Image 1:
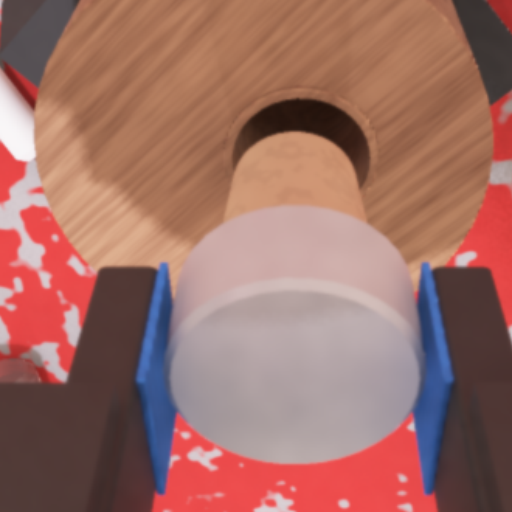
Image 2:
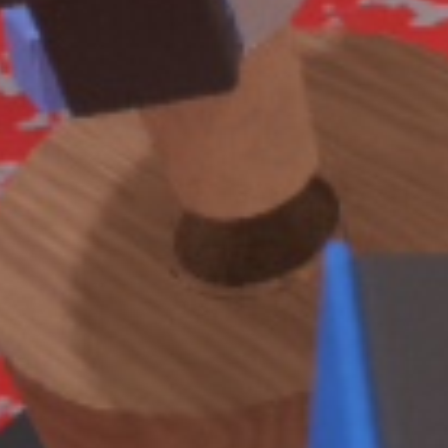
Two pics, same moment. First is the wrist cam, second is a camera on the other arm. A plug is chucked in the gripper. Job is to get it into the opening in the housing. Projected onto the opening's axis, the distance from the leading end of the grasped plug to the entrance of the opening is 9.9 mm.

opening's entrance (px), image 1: (301, 161)
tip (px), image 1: (294, 187)
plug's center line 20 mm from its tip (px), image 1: (294, 259)
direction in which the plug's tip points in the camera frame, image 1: [0.00, -0.66, 0.75]
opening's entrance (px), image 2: (255, 225)
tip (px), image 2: (245, 168)
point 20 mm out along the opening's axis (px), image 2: (219, 119)
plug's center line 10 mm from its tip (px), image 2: (227, 114)
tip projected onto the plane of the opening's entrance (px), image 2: (262, 219)
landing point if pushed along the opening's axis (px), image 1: (294, 157)
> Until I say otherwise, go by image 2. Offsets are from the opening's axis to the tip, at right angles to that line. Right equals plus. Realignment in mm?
-1.2 mm
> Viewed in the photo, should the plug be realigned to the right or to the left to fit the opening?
Left
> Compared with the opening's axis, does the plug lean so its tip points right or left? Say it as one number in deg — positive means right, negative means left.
0
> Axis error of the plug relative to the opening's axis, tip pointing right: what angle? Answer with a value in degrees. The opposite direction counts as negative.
0
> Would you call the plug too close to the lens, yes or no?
No
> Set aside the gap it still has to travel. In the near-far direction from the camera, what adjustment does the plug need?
Move it nearer the camera.
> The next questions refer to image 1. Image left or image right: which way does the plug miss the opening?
Image left
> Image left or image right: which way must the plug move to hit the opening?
Image right
